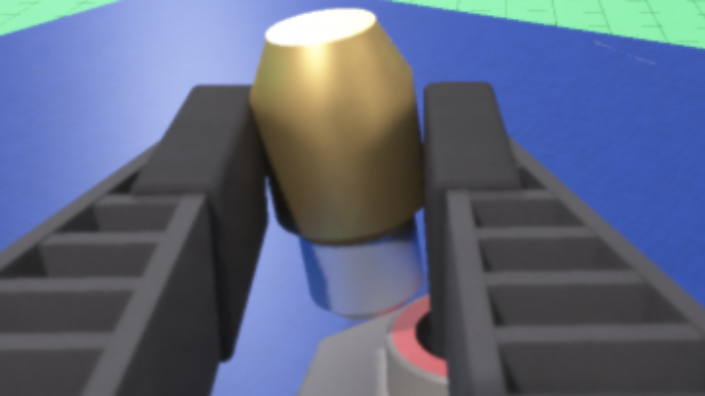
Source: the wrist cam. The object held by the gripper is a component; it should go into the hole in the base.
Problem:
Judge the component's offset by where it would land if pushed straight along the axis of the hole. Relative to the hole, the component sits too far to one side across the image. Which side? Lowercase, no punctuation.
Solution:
left

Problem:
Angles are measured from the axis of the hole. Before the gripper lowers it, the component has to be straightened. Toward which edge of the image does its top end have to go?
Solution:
Right

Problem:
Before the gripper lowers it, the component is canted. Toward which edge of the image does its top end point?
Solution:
Left

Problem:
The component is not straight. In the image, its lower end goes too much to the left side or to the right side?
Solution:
right
